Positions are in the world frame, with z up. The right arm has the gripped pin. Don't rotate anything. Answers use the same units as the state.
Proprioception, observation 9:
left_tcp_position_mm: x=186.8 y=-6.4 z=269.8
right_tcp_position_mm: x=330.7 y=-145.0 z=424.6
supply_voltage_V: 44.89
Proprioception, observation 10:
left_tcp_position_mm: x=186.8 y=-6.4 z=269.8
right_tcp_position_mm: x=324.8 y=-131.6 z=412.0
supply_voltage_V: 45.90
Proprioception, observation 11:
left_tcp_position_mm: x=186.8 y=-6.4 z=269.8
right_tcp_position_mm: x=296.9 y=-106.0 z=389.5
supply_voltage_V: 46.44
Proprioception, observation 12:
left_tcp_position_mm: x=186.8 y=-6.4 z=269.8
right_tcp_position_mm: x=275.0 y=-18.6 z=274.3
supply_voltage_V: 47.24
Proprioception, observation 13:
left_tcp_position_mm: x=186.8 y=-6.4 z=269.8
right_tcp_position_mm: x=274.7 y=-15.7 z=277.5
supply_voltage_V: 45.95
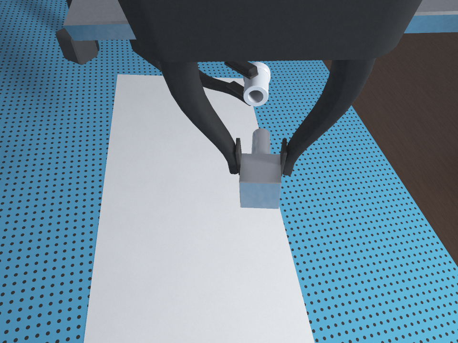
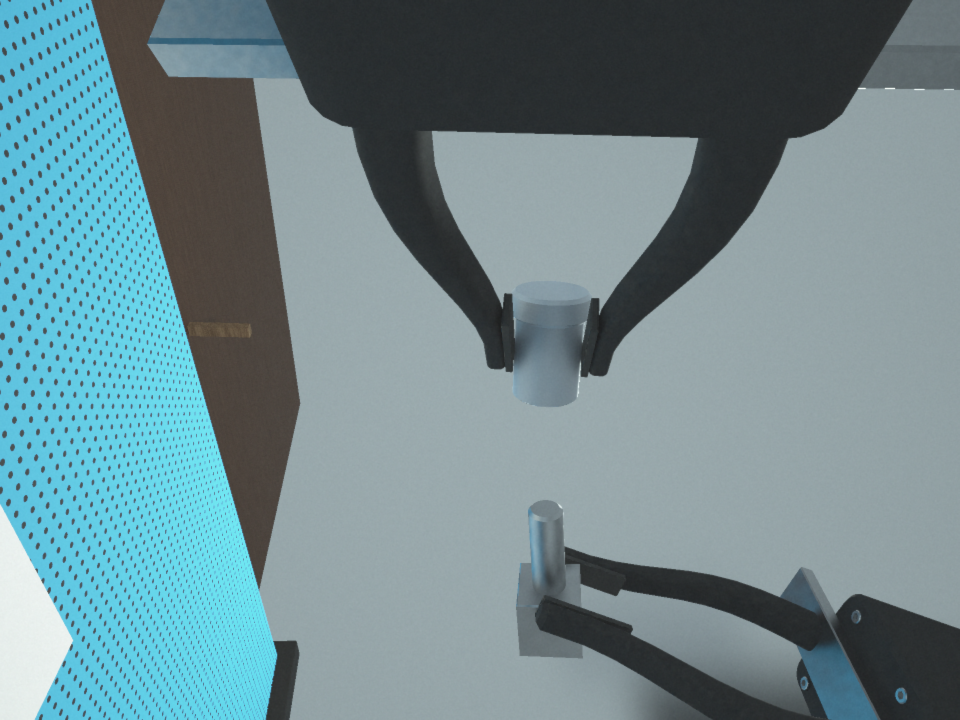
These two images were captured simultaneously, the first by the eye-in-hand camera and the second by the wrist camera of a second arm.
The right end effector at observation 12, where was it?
x=275.0 y=-18.6 z=274.3
